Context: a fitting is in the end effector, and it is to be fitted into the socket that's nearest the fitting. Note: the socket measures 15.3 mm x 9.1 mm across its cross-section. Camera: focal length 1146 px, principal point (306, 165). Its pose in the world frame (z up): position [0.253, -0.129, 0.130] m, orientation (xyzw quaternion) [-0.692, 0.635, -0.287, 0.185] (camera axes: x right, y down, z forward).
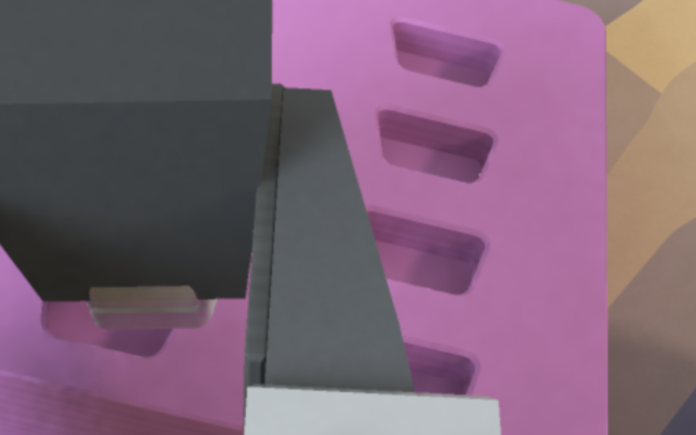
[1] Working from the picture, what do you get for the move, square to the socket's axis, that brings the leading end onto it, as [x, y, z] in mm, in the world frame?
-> [2.4, 4.4, 0.0]
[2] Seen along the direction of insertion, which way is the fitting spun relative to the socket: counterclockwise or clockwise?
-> It's spun counterclockwise.
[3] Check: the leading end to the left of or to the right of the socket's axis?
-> Right
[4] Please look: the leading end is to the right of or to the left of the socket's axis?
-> Right
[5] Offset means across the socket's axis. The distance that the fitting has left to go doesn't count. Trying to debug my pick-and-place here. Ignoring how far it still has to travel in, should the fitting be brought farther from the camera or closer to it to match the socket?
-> Farther
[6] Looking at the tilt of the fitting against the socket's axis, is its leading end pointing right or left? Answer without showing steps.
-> Right
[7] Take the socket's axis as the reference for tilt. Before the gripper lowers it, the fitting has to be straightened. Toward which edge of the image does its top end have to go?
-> Right
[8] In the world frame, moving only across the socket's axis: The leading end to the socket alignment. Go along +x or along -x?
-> +x
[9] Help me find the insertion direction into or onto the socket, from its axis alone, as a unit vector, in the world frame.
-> [0.00, 0.00, -1.00]
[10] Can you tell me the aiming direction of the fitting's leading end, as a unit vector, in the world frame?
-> [0.07, -0.18, -0.98]
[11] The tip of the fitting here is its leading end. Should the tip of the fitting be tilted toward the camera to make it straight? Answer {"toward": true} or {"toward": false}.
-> {"toward": true}
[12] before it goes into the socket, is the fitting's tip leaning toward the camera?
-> no
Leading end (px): (155, 293)
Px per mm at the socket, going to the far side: 8.1
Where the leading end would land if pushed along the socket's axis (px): (150, 331)
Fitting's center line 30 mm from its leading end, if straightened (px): (177, 93)
